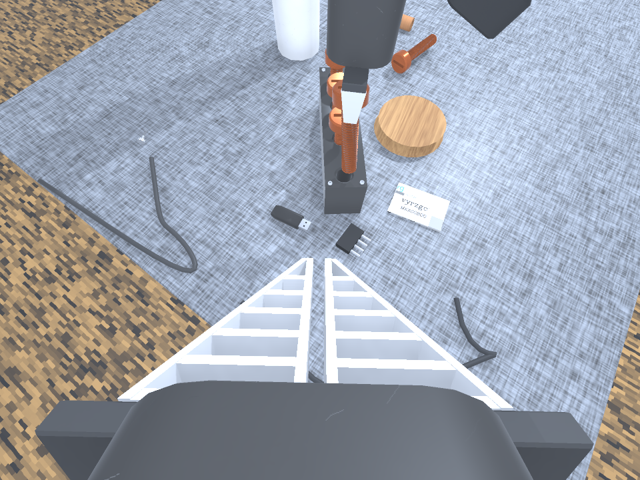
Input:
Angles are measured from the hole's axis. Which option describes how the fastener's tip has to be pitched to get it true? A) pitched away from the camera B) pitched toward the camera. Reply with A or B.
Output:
A
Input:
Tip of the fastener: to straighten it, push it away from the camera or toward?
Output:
Away
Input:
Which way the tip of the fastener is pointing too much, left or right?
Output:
It points too much to the right.
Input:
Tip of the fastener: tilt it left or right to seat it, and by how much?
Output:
Left by 6°
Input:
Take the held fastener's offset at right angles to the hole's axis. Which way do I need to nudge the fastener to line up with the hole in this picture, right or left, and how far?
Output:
Left, 4.4 mm
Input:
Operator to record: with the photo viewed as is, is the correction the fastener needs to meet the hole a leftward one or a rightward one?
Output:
Leftward
